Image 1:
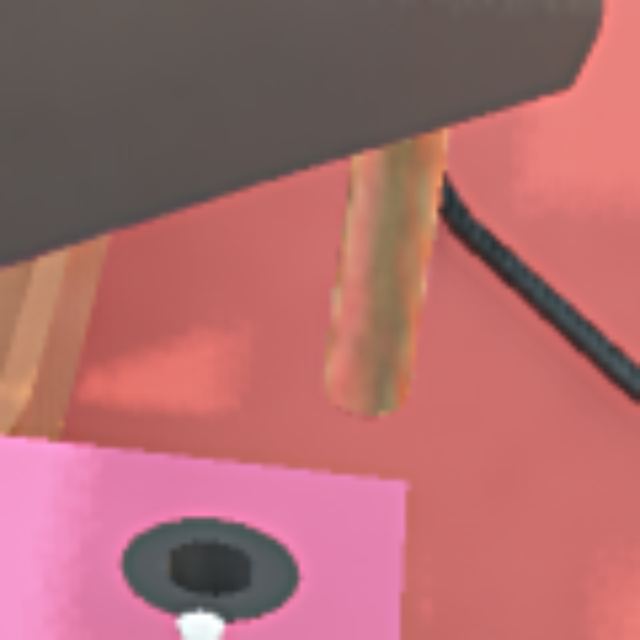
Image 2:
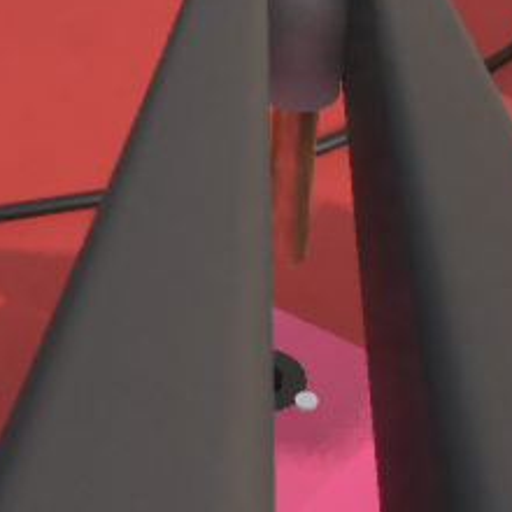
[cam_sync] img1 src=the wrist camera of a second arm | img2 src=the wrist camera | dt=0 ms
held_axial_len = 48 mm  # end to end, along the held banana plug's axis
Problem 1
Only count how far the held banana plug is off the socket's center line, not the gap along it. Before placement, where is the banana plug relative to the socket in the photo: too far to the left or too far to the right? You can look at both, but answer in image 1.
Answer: It's too far to the right.
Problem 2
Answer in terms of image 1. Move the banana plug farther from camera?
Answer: No
